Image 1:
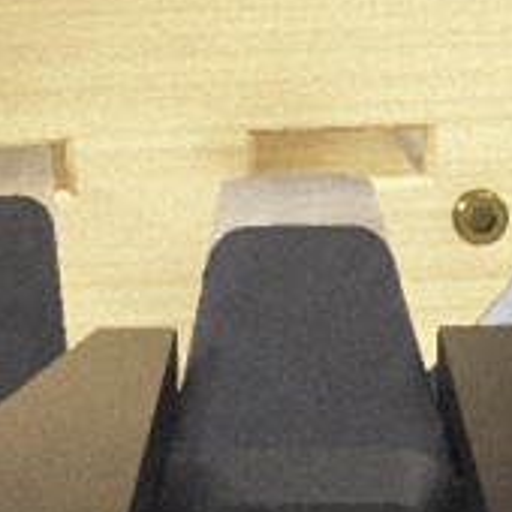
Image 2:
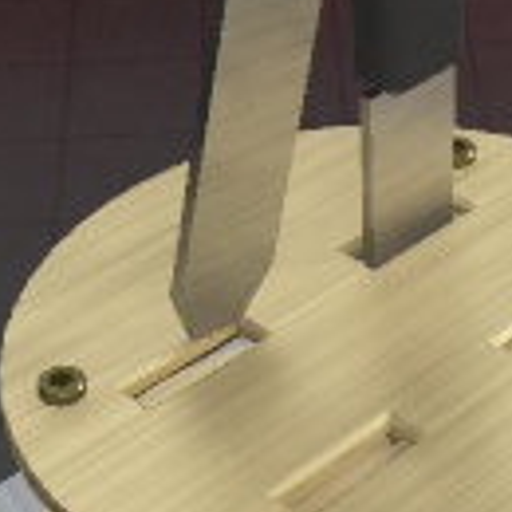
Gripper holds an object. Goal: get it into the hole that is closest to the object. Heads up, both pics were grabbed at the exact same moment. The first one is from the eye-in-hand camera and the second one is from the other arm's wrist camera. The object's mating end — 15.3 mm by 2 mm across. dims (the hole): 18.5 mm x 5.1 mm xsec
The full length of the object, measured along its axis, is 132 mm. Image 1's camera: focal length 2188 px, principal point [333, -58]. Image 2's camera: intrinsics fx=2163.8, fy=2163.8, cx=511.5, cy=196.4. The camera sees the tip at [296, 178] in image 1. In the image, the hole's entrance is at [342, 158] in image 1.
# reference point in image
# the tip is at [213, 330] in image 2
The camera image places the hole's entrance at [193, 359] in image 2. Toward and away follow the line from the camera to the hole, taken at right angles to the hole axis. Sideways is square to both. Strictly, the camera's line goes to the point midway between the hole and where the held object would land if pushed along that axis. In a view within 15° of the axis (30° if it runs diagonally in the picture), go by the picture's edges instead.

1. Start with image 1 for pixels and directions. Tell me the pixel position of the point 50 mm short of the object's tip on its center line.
[299, 258]
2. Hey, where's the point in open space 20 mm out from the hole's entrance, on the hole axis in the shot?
[374, 209]
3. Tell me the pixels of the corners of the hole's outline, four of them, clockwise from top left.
[255, 138], [427, 131], [427, 177], [255, 185]
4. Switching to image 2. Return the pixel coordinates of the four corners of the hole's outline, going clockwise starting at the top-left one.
[121, 385], [235, 316], [262, 334], [149, 404]
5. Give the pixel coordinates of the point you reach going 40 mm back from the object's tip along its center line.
[257, 65]
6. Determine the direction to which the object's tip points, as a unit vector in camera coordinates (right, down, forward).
[-0.20, 0.80, 0.56]
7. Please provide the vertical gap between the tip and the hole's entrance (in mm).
1 mm
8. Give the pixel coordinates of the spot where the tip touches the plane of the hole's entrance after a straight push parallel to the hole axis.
[214, 334]
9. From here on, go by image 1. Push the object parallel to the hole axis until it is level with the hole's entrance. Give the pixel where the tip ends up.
[295, 176]
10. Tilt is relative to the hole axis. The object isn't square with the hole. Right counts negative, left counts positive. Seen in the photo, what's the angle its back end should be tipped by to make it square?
-3°
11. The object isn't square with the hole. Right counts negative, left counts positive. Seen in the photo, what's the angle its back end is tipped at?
3°
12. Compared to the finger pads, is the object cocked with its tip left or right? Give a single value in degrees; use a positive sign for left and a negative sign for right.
1
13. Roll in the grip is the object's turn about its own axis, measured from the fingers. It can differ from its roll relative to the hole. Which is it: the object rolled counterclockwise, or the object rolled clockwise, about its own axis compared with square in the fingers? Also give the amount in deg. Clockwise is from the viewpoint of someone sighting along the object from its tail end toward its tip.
0°
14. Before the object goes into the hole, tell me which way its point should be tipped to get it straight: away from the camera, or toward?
Toward
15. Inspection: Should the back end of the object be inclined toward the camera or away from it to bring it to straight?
The back end should be inclined 10° away from the camera.
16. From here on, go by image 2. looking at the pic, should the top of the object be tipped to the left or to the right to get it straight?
left
